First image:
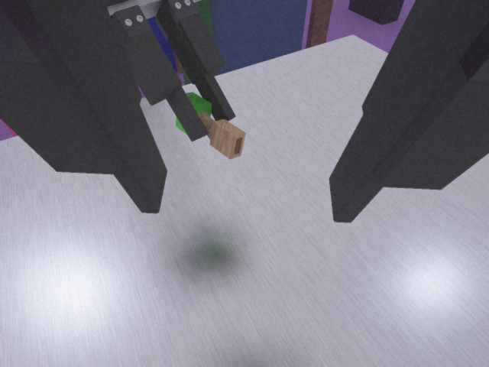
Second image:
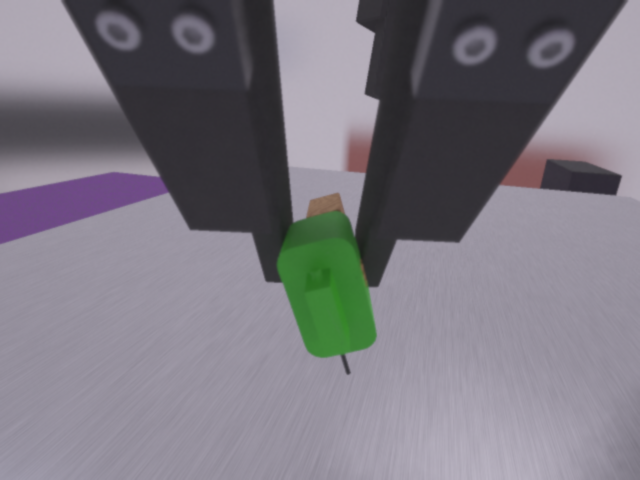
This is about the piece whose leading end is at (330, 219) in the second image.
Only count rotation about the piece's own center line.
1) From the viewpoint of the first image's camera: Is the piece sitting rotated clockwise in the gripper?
Yes

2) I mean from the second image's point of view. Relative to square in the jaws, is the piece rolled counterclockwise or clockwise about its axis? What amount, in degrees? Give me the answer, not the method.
18° counterclockwise

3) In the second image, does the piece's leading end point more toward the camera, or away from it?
Away
